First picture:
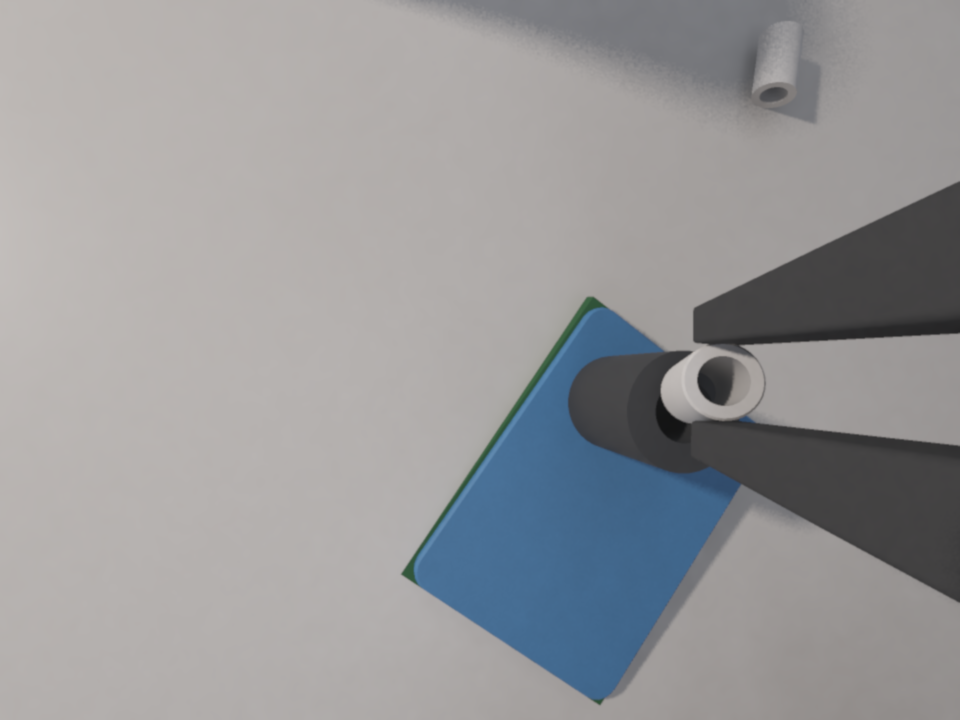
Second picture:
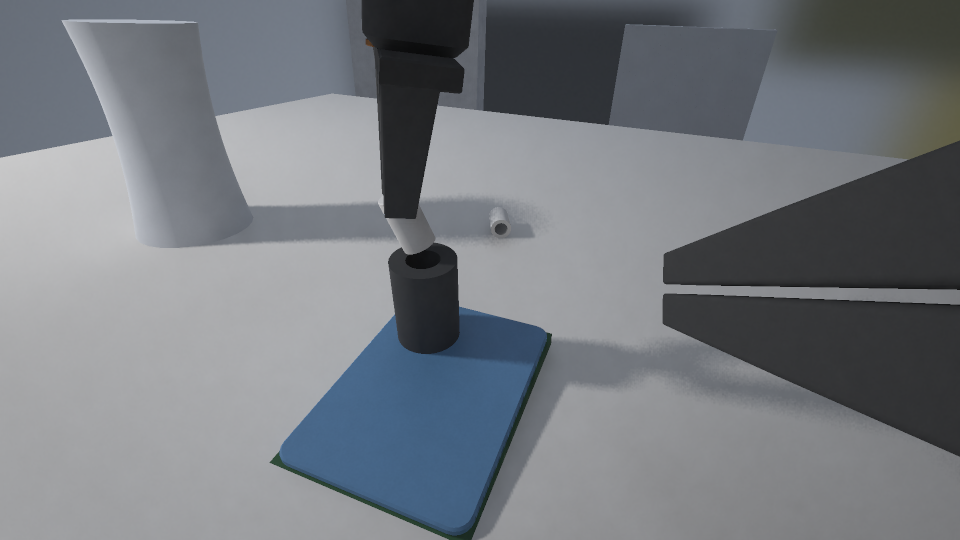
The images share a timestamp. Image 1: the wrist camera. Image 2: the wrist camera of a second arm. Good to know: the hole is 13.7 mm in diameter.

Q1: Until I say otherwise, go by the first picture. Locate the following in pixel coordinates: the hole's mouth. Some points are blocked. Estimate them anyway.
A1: [684, 411]
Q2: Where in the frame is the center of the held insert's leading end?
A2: [694, 391]
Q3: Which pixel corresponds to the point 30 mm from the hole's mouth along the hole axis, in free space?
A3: [788, 425]
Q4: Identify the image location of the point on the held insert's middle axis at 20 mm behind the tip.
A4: [719, 382]
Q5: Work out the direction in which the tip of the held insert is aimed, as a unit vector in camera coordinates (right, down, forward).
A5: [0.18, 0.14, 0.97]
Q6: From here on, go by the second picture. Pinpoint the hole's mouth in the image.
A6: [423, 259]
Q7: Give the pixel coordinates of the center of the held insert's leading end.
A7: [419, 244]
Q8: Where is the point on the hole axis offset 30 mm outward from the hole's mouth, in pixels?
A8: [417, 187]
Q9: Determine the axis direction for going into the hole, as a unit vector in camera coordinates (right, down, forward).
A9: [0.00, 0.83, 0.56]
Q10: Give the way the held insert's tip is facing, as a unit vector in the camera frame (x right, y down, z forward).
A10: [0.36, 0.79, 0.49]
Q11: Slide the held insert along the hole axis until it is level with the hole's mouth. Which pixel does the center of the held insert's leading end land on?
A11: [420, 253]
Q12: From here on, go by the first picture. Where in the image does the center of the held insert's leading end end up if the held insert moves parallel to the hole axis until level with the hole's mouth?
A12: [683, 391]
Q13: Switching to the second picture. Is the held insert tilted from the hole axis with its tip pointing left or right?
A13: Right
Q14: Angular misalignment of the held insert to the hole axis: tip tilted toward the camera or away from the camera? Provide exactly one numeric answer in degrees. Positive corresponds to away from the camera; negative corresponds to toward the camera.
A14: -5
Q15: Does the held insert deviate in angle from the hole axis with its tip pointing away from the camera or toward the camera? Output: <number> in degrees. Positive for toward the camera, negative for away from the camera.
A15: 5
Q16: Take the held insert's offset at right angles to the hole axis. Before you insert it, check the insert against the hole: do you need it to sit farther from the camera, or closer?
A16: Closer
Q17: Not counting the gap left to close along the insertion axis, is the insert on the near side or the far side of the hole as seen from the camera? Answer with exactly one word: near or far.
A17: far
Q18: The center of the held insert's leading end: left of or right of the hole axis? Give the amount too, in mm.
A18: Left, 1 mm
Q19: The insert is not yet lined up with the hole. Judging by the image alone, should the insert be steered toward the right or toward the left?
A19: Toward the right
